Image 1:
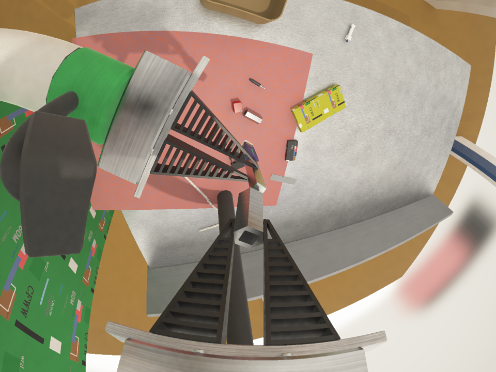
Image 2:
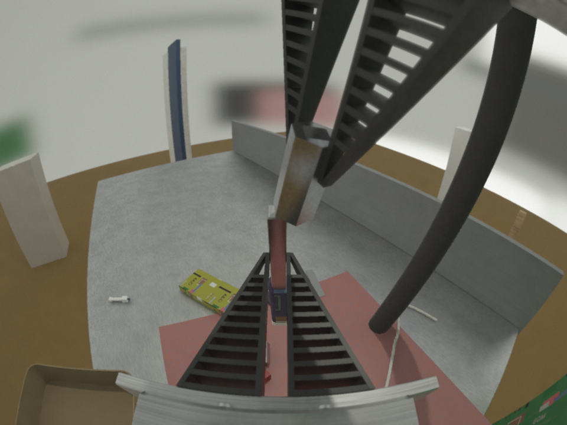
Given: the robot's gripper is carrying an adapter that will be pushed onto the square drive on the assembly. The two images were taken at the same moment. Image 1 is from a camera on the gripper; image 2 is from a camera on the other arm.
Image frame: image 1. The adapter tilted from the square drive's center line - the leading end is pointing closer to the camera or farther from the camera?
closer

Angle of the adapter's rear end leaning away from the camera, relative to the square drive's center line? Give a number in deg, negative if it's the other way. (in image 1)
6.9

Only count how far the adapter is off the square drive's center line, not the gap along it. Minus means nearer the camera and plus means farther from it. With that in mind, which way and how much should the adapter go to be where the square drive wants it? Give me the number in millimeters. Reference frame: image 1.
-3.7 mm

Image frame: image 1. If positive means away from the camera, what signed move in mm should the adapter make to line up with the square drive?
-3.7 mm

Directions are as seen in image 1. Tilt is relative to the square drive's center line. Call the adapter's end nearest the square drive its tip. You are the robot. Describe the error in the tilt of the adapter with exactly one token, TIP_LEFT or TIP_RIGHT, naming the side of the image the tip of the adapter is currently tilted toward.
TIP_RIGHT

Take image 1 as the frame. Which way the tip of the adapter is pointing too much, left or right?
It points too much to the right.

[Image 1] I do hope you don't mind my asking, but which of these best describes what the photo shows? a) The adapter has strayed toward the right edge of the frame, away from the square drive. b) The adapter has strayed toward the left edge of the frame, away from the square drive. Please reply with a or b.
b

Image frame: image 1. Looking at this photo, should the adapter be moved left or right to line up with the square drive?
It should be moved right.
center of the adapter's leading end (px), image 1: (251, 198)
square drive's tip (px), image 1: (258, 190)
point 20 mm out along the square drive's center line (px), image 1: (262, 203)
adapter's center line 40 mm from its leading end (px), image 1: (248, 237)
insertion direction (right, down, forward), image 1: [-0.08, -0.41, 0.91]
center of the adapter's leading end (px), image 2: (292, 210)
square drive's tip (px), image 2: (276, 211)
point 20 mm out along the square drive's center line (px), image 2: (276, 177)
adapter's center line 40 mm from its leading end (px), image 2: (316, 134)
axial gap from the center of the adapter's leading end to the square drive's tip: 2.9 mm
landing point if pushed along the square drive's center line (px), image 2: (292, 214)
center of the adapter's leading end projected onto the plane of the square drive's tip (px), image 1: (250, 196)
